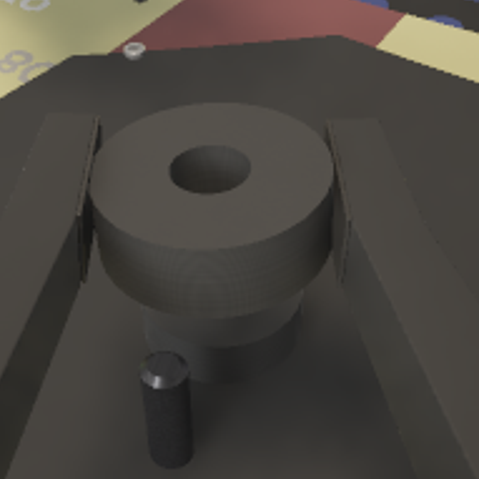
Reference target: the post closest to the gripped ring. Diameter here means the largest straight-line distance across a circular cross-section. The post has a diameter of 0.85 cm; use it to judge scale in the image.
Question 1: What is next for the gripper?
Tilt the gripped ring's back end 2° right and 3° toward the camera, pivoting on its bottom. Shift the gripped ring 9.4 mm left and 2.9 mm away from the camera. Then slide it straight on.
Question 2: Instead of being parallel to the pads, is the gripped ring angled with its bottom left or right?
right
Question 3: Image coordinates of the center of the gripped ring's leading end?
[215, 237]
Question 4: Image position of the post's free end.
[163, 364]
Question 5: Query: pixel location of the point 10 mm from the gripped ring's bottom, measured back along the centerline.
[211, 185]
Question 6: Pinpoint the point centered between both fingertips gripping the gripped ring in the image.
[212, 151]
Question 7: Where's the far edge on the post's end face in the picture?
[163, 352]
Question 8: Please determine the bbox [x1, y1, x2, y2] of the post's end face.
[146, 352, 180, 377]
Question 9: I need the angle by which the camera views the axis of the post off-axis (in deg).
38°
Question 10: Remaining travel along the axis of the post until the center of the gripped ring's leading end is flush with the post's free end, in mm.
34.2 mm
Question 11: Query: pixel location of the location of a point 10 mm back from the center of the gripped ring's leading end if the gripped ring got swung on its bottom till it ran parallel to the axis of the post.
[214, 188]
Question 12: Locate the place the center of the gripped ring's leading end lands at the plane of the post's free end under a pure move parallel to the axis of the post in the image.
[219, 374]
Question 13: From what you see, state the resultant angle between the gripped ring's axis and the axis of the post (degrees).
4°
